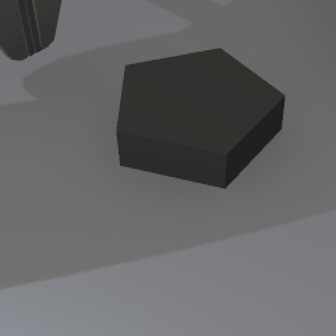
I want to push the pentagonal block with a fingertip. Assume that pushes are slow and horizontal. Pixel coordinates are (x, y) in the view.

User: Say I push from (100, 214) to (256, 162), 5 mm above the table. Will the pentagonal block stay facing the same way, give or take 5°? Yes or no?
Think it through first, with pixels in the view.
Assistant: In the view, it goes mostly right.
The center of mass is at (195, 113).
The push's line passes below the center of mass.
Pushing right, below the center of mass, turns it counterclockwise.
Answer: No
